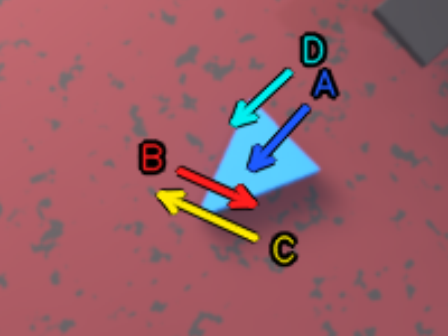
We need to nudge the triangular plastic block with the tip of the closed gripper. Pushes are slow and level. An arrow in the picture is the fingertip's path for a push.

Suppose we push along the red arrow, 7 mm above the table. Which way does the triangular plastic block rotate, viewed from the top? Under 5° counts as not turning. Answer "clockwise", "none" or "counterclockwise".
counterclockwise

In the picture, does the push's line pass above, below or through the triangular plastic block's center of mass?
Below it

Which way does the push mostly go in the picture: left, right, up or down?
right

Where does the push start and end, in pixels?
From (180, 171) to (252, 203)
